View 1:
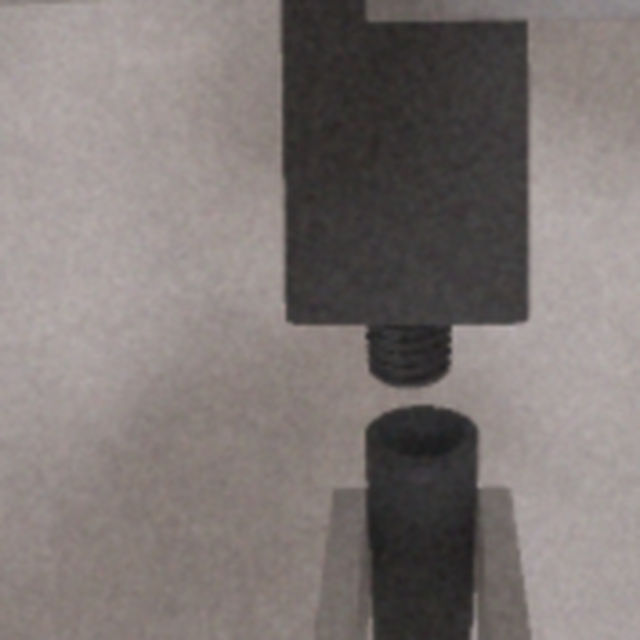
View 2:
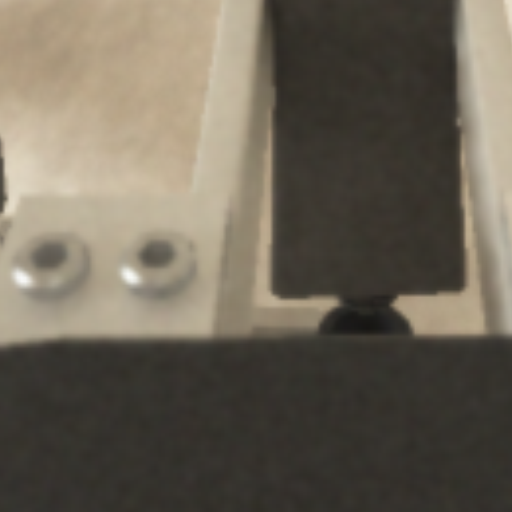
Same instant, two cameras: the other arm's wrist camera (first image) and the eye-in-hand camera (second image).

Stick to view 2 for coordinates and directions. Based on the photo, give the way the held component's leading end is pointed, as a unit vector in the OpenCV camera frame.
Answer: [0.03, 0.83, 0.55]

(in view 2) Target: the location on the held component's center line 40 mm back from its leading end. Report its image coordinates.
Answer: (362, 60)

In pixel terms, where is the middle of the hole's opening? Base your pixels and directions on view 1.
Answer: (422, 434)

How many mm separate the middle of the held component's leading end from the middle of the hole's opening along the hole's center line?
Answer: 9.2 mm

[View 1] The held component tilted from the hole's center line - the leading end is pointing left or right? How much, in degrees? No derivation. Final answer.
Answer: right, 0.1°

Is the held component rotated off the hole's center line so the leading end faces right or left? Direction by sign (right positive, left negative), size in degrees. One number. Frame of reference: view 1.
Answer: 0.1

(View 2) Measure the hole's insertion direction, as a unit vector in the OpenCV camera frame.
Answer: [-0.03, 0.83, 0.55]

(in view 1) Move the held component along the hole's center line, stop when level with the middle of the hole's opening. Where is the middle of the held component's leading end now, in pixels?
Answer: (410, 435)

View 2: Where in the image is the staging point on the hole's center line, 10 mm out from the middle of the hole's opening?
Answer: (368, 290)

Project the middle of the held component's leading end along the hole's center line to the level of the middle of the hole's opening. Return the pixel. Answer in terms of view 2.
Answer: (363, 330)

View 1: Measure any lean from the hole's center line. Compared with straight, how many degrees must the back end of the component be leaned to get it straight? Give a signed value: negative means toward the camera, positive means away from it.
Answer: +3.2°

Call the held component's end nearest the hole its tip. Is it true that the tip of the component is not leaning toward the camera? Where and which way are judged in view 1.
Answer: Yes

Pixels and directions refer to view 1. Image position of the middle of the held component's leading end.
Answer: (409, 367)

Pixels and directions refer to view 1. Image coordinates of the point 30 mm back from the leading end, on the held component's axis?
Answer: (406, 103)

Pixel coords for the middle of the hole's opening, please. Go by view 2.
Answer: (365, 338)

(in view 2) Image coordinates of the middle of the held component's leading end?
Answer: (366, 286)

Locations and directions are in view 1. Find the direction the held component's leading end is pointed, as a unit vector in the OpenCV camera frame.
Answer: [0.01, 0.77, 0.64]
